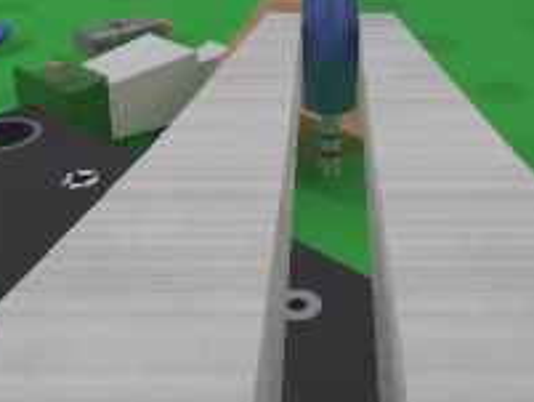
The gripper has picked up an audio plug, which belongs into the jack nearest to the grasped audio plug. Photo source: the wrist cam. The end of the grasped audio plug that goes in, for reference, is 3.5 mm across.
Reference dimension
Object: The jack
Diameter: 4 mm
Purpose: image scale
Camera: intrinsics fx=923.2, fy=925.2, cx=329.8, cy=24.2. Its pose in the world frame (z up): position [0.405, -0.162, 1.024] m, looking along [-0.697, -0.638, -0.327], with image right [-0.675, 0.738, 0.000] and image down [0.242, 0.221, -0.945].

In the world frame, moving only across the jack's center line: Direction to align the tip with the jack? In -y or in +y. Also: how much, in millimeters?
-y, 4.7 mm
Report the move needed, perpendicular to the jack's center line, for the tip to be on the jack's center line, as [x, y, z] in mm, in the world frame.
[4.3, -4.7, 0.0]
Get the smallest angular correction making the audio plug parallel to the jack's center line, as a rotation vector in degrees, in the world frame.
[0, 0, 0]
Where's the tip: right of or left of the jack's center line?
right
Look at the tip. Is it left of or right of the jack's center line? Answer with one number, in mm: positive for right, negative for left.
6.4
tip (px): (330, 174)
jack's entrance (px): (297, 304)
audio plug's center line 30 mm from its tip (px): (330, 18)
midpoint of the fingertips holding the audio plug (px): (330, 32)
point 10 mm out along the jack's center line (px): (296, 260)
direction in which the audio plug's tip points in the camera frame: [0.00, 0.94, 0.33]
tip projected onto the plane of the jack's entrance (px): (330, 304)
